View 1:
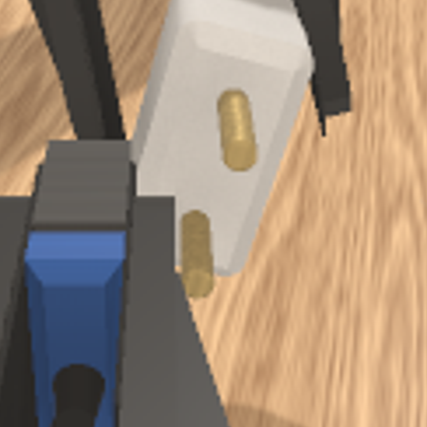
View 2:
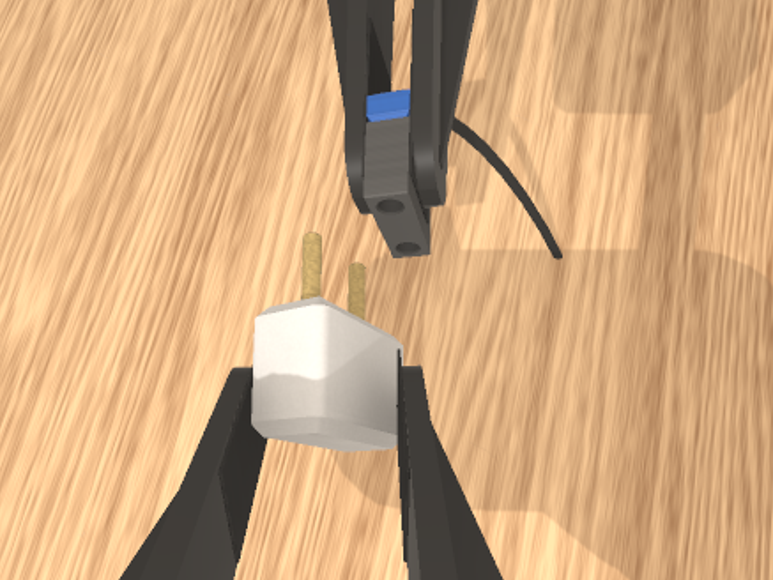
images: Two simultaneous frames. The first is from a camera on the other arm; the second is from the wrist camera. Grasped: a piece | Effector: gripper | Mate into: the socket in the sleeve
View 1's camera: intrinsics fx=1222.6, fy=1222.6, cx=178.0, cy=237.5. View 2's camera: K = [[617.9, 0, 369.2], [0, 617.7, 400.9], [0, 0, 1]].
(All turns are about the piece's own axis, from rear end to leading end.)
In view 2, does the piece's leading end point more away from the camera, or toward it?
away
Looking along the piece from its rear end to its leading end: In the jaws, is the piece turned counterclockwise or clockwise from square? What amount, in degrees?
counterclockwise, 30 degrees
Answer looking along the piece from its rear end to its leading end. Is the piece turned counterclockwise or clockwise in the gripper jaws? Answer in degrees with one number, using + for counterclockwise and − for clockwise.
30
